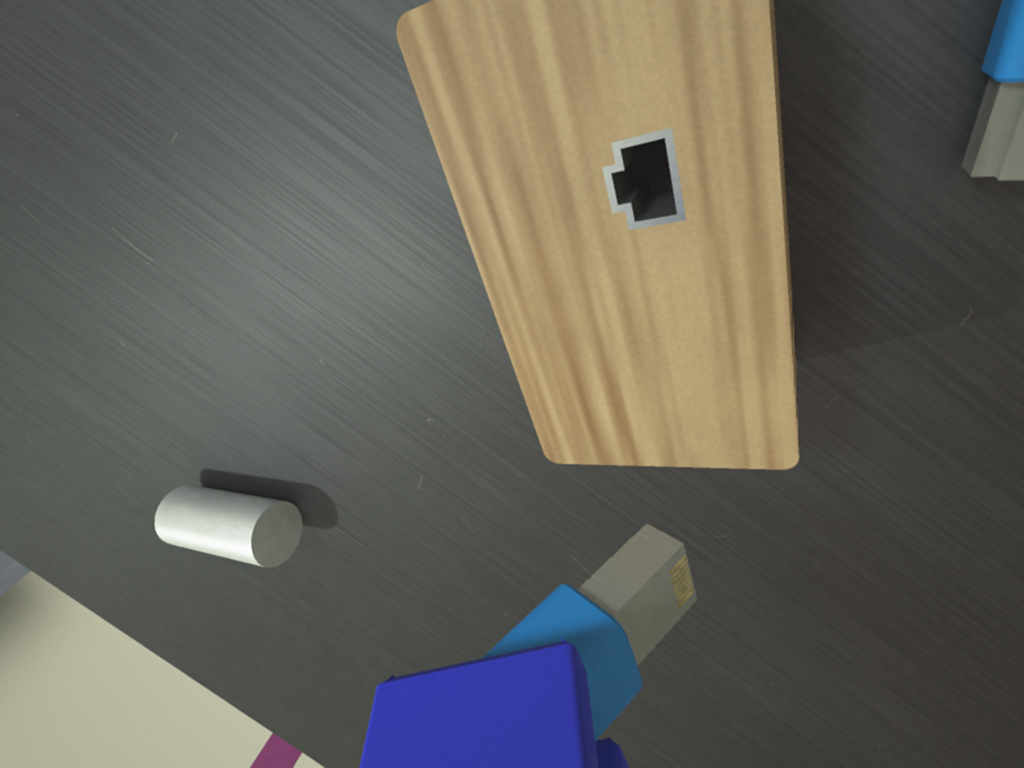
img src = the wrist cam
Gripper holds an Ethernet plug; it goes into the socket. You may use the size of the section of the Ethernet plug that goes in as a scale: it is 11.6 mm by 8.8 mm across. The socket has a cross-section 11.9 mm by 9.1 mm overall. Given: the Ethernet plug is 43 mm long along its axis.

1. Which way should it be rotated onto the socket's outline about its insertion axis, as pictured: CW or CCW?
CW
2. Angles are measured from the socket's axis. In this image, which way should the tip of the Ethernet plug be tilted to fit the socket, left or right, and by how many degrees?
Left, 27 degrees
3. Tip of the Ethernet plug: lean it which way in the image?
Left
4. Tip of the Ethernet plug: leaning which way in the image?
Right
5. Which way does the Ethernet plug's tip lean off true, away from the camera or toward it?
Toward
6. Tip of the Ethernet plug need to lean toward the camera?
No
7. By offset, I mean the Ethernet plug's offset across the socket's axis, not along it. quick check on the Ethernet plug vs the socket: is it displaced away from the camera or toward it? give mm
away from the camera, 40.7 mm
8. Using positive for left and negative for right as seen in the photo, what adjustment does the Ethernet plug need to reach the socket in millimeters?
+19.3 mm
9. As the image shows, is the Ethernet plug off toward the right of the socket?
Yes
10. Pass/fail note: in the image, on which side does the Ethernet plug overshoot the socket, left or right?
Right
